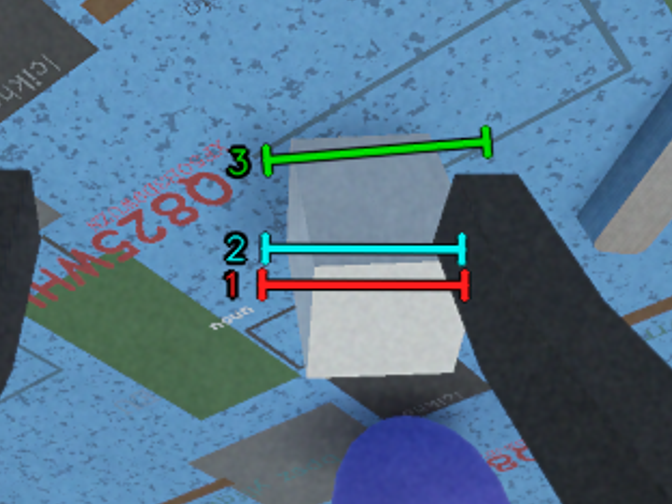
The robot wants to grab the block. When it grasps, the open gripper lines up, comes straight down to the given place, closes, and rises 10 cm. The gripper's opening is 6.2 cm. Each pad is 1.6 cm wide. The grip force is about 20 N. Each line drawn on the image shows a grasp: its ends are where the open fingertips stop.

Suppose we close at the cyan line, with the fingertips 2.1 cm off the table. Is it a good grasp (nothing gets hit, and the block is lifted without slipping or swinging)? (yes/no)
yes
